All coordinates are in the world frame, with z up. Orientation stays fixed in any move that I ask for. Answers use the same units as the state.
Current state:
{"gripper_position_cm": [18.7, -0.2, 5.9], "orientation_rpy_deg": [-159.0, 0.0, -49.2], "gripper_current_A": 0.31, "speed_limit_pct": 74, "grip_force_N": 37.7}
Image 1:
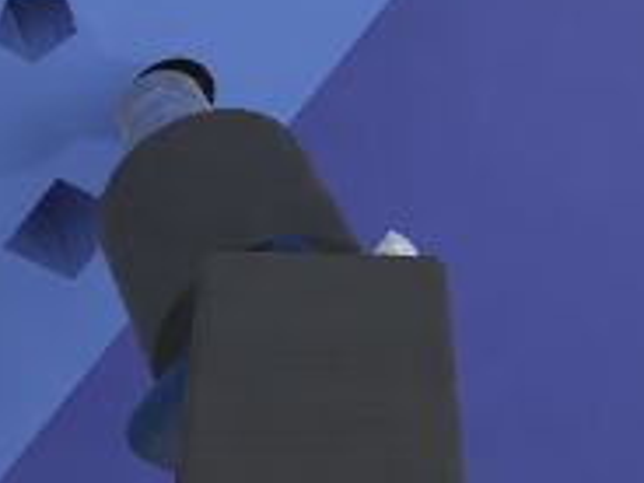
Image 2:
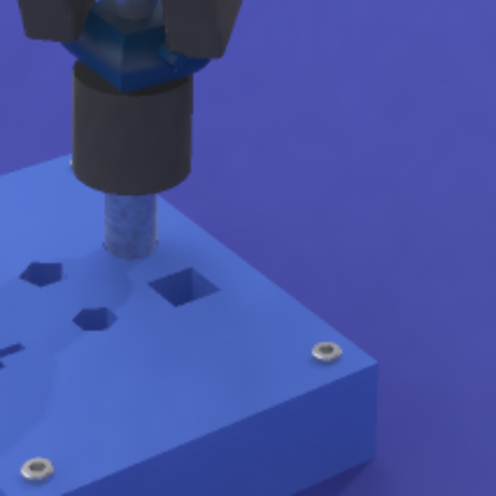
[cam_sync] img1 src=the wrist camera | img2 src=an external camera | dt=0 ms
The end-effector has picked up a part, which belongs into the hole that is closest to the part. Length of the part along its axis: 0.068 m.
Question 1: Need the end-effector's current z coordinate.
5.9 cm
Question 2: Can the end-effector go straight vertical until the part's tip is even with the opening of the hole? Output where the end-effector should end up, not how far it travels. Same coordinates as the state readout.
[18.7, -0.2, 5.9]
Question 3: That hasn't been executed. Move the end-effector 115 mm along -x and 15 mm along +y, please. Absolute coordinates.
[7.2, 1.3, 5.9]
